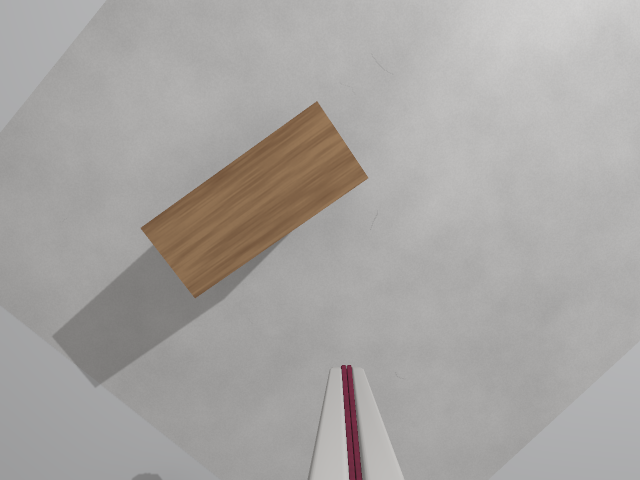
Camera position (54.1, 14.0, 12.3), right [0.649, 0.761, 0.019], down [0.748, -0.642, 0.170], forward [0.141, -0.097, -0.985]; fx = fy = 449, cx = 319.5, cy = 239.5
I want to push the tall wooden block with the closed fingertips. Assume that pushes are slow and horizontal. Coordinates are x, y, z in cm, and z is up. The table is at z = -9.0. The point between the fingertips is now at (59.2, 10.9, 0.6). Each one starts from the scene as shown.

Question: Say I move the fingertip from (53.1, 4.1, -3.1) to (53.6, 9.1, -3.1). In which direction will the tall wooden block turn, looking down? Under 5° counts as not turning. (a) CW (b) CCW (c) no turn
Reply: c

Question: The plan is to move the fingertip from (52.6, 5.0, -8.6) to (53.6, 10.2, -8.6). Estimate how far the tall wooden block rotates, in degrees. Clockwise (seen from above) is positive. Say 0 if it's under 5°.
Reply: 0

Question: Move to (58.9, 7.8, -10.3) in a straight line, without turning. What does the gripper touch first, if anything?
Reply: The table

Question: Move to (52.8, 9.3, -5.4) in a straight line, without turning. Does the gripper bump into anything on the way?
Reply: Yes.

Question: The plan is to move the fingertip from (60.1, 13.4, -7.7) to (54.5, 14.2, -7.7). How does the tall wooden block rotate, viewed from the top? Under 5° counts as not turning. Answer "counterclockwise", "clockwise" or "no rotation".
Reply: counterclockwise
